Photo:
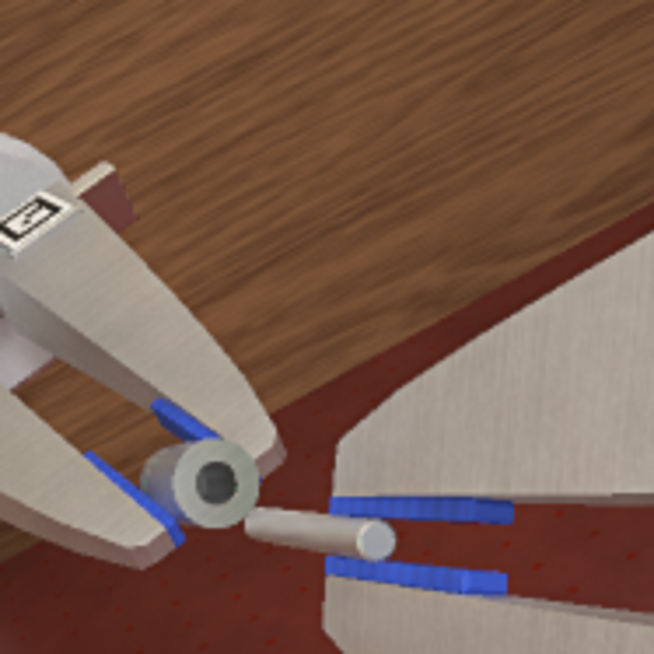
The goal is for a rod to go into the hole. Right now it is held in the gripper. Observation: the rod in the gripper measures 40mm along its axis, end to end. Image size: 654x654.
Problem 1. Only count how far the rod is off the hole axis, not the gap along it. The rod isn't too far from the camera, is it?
Yes, it is.
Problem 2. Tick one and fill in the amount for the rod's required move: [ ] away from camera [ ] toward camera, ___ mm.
Toward camera, 3.1 mm
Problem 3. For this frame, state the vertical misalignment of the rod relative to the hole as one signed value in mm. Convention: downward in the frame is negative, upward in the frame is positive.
-5.4 mm
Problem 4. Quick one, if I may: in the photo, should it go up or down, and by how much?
Up, 5.4 mm
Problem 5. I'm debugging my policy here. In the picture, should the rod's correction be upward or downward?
Upward
